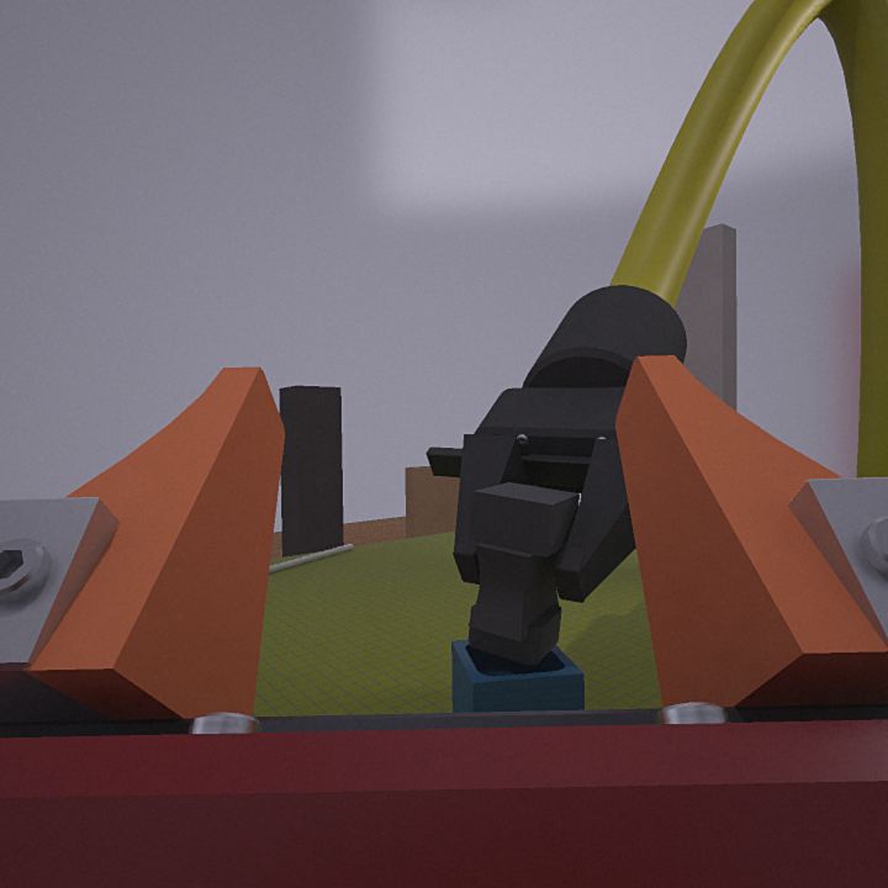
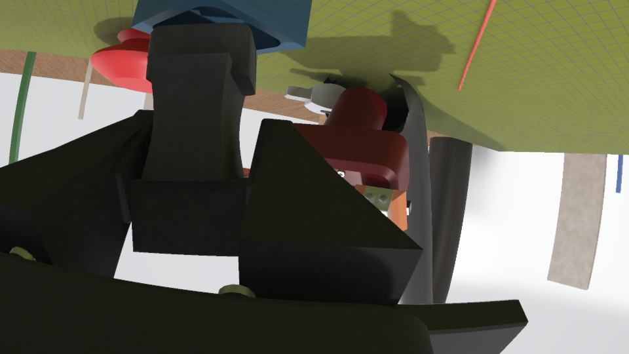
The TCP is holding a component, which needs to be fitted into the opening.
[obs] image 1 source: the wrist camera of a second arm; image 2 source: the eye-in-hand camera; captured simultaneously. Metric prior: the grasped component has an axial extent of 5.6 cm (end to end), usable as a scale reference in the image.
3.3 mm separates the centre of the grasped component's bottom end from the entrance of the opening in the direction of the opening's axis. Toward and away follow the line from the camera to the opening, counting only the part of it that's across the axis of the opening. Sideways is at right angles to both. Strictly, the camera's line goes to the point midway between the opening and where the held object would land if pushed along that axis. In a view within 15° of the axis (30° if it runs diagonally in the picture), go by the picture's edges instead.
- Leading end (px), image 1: [513, 643]
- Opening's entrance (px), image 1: [512, 655]
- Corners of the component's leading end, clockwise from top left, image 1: [466, 645], [496, 623], [558, 641], [534, 667]
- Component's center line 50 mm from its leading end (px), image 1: [526, 509]
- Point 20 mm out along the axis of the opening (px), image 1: [512, 600]
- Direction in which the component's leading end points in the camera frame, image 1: [-0.08, 0.99, 0.09]
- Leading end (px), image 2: [207, 40]
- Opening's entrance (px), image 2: [215, 34]
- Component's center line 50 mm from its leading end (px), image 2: [201, 219]
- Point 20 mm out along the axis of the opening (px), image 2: [203, 100]
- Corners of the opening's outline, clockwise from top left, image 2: [145, 28], [208, 2], [288, 45], [220, 56]
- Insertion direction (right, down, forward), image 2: [0.13, -0.99, 0.00]
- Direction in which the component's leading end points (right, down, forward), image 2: [0.01, -1.00, -0.02]
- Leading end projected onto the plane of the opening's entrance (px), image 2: [210, 30]
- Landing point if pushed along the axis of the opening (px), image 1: [513, 652]
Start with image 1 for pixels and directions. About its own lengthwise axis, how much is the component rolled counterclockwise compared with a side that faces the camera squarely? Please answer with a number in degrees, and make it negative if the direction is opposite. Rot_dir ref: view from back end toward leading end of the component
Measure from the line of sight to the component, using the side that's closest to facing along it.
-20
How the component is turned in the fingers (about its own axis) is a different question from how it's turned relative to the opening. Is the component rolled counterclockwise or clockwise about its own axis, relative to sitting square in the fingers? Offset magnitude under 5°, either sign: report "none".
none
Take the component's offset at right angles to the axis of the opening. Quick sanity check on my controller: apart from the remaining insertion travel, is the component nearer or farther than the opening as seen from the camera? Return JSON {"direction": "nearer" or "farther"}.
{"direction": "farther"}
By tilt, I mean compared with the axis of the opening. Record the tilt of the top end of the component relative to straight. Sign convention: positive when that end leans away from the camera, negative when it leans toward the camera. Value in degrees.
-3°
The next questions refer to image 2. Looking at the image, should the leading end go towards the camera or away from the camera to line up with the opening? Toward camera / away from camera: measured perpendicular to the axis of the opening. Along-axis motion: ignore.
Away
